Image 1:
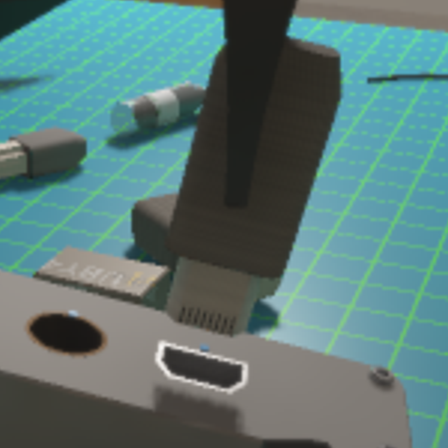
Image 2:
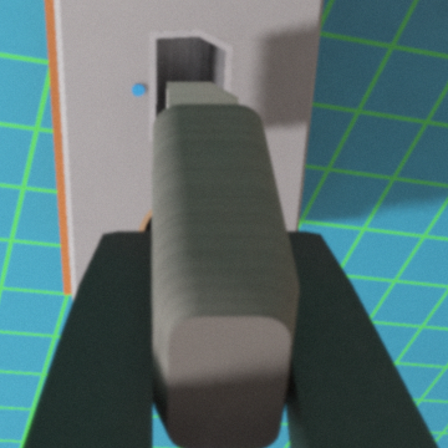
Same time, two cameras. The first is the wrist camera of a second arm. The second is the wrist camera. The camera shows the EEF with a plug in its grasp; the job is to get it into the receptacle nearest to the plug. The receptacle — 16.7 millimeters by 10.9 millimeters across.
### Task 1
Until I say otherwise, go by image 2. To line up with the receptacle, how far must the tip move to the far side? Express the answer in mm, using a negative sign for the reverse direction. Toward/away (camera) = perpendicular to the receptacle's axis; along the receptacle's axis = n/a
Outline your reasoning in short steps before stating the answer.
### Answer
Image 2: tip at [200, 130], receptacle at [190, 86]
Image 1: tip at [205, 320], receptacle at [201, 368]
Let g be the gap along the axis, d the offset away from image 2's camera, and s the offset to the right in image 2
s ≈ -0.6 mm
In image 2 it looks 6.7 mm out along the axis: 0.45 g + 0.89 d = 6.7
In image 1 it looks 9.2 mm out along the axis: 0.87 g - 0.19 d - 0.46 s = 9.2
Solving: g = 10.7 mm, d = 2.1 mm
=> -2.1
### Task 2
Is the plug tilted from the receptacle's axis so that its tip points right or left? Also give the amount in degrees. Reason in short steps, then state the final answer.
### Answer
Tip at [200, 130]
50 mm back along its center line: [223, 360]
If it were straight, that would be at [278, 357]
The difference has a component of 52.1 px left
At about 9.69 px/mm, that's 52.1 / 9.69 = 5.4 mm
Its tail end leans asin(5.4 / 50) = 6° that way, so its tip points right
=> 6 deg right
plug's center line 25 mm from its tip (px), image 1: [240, 200]
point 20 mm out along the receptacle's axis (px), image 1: [228, 282]
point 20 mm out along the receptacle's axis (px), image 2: [211, 148]
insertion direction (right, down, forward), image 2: [-0.11, -0.55, 0.83]
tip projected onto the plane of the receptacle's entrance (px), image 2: [190, 99]
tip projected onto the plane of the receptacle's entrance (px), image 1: [191, 366]
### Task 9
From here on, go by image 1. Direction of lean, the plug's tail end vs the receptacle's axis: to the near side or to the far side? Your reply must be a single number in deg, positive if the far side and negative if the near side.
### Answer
6
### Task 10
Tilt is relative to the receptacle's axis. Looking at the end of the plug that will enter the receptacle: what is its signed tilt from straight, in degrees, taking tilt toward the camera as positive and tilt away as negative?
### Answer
6°
